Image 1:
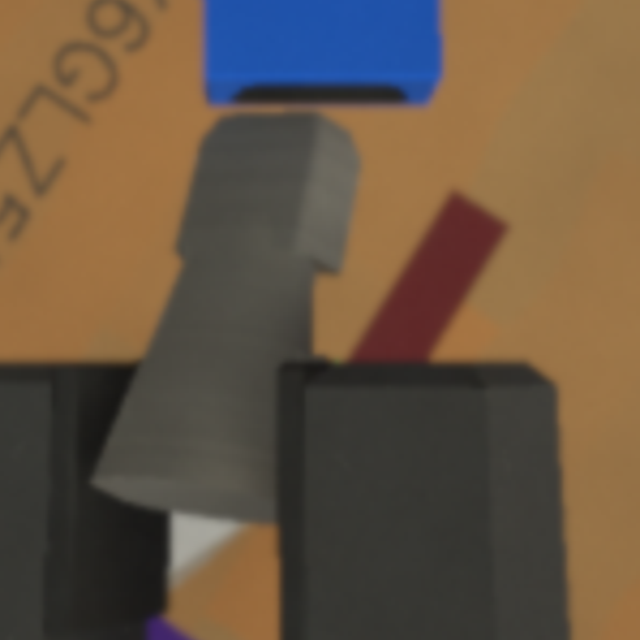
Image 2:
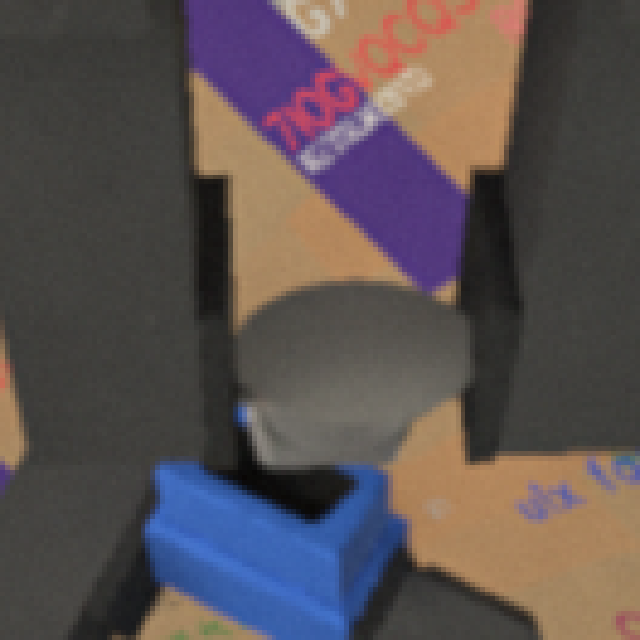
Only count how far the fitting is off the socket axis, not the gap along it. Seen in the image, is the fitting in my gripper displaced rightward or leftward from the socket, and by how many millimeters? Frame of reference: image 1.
Leftward, 3 mm
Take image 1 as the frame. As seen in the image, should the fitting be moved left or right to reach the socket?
Right
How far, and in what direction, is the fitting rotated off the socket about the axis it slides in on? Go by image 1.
31 degrees counterclockwise
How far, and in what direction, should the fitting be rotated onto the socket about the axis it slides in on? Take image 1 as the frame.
31 degrees clockwise
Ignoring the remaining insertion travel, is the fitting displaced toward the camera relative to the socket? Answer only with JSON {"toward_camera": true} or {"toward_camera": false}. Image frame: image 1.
{"toward_camera": false}
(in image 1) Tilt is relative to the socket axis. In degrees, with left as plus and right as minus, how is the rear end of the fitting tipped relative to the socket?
+12°
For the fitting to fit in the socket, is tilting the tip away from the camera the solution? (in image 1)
No
